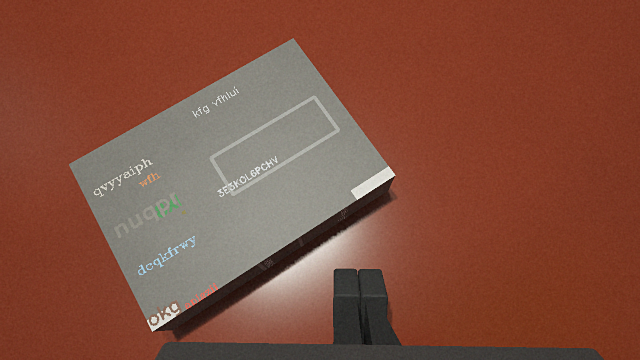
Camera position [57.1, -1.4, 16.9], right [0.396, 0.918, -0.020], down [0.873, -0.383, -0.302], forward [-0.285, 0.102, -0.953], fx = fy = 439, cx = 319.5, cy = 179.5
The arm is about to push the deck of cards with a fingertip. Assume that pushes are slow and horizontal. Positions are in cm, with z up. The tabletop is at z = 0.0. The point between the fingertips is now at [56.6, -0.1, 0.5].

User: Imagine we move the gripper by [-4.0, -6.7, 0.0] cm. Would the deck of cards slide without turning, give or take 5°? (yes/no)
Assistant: no
